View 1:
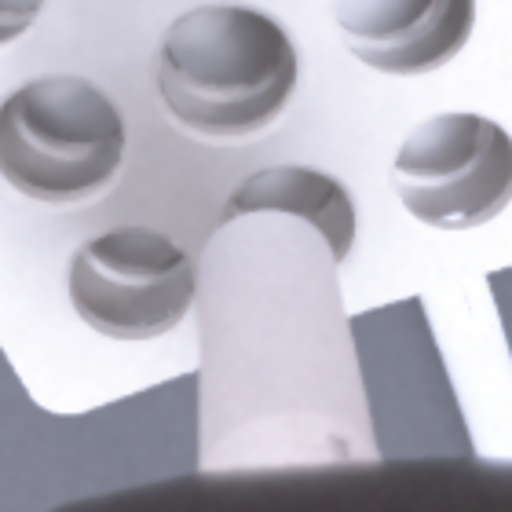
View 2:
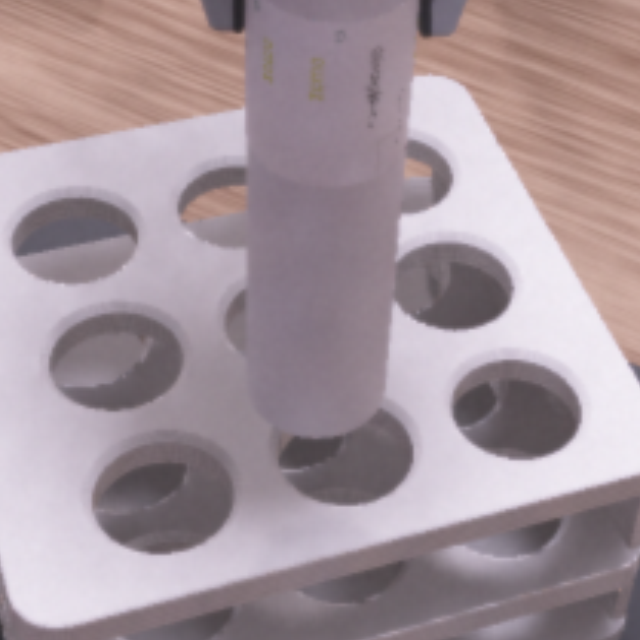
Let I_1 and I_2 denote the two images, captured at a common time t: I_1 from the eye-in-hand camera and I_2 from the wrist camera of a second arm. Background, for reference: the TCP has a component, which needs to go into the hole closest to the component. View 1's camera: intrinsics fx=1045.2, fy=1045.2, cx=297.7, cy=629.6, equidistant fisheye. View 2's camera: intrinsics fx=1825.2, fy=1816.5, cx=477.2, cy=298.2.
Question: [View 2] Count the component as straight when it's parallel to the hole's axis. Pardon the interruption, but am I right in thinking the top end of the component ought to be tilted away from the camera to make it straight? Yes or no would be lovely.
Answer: Yes
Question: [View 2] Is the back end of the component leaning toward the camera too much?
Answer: Yes
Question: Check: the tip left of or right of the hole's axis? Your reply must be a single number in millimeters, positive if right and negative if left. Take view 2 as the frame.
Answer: -5.7
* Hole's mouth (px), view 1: (292, 230)
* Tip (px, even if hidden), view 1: (266, 268)
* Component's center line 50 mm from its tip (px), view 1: (285, 432)
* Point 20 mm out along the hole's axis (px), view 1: (299, 274)
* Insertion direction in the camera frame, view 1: [-0.07, -0.71, 0.70]
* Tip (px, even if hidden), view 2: (316, 386)
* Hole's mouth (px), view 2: (345, 445)
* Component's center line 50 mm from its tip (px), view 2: (324, 186)
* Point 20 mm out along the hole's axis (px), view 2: (349, 374)
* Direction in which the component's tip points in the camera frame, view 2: [-0.09, 0.66, 0.75]
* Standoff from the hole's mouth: 16.6 mm
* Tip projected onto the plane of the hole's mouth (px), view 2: (314, 445)
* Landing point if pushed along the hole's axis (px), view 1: (262, 232)
